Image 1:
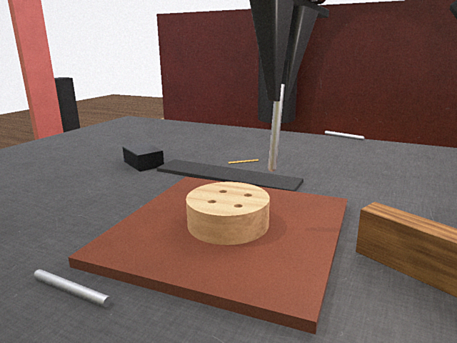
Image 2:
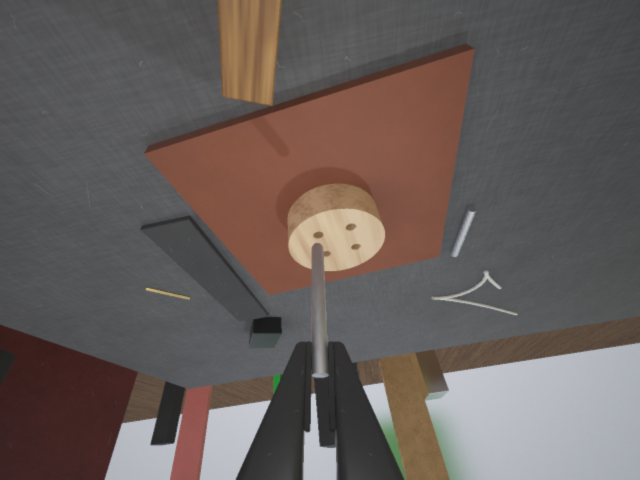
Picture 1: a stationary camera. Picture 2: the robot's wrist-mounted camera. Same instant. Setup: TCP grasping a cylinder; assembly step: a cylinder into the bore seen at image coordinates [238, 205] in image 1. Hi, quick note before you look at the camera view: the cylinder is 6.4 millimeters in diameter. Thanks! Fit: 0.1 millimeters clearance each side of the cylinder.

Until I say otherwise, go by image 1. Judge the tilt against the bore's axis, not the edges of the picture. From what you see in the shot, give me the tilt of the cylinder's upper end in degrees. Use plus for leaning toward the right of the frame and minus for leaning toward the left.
4°
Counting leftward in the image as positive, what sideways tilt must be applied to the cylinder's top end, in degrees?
4°
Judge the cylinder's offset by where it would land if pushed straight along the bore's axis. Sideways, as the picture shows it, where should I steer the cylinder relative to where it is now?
Further left
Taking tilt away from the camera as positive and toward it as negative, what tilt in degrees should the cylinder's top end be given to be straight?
-3°
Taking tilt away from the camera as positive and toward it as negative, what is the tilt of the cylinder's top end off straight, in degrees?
+3°
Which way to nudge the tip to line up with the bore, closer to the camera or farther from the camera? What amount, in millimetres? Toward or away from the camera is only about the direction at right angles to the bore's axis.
Closer, 12.4 mm
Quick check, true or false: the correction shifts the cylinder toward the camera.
True
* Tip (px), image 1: (271, 171)
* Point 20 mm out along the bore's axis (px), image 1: (238, 180)
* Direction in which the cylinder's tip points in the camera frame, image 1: [-0.06, 0.96, 0.29]
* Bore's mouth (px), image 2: (351, 227)
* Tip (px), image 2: (317, 244)
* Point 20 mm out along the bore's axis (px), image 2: (357, 252)
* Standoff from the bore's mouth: 23.0 mm
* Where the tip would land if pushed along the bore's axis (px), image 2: (313, 214)
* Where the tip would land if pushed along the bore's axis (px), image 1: (270, 199)
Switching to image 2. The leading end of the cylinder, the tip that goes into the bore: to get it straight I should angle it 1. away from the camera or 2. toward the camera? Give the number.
2
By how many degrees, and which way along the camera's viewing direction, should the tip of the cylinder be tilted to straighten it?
2° toward the camera
